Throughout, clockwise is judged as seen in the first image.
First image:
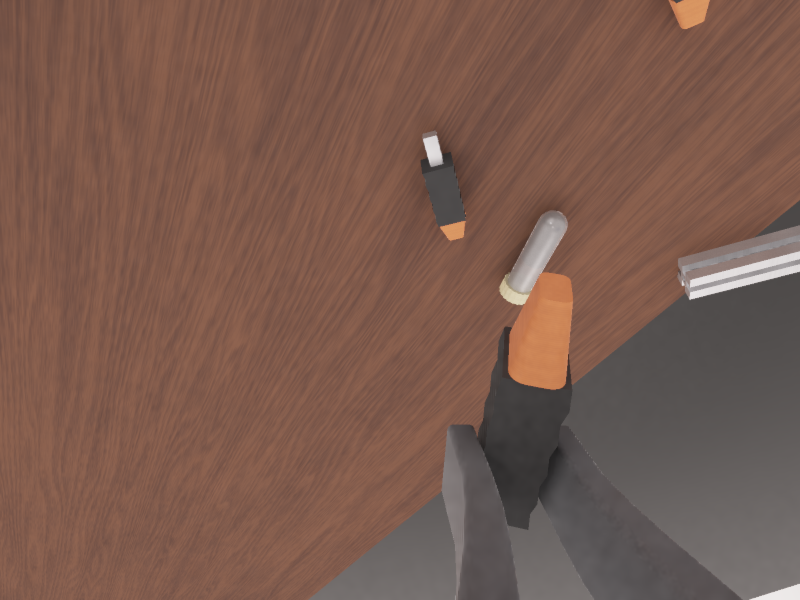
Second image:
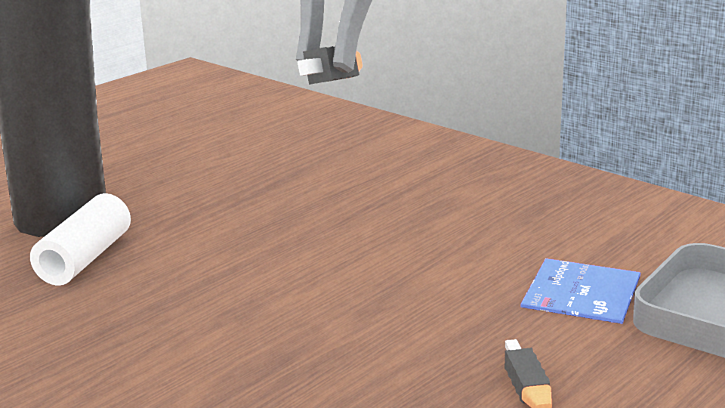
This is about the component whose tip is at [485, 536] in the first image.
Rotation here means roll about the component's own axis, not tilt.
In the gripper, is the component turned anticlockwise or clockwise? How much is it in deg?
Clockwise, 15°
